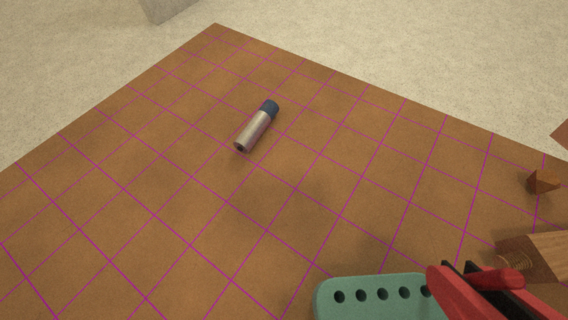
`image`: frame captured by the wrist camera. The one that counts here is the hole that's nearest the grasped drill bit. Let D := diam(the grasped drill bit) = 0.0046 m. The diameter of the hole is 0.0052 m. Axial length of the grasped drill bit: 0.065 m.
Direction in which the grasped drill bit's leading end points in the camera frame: [0.23, 0.49, 0.84]
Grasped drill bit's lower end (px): (428, 285)
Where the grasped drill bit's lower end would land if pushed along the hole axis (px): (426, 285)
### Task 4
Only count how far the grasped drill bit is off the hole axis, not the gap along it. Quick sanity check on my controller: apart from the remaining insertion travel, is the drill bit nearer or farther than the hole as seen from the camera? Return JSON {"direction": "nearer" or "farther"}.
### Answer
{"direction": "farther"}
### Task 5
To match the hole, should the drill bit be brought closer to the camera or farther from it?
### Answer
Closer
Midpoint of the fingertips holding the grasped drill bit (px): (453, 272)
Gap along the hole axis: 1.6 mm
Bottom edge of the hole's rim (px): (427, 297)
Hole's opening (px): (426, 291)
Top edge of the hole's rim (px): (424, 284)
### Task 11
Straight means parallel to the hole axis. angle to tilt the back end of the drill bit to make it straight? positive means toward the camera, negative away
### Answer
-12°
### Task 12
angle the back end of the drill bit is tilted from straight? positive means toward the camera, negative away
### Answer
+12°
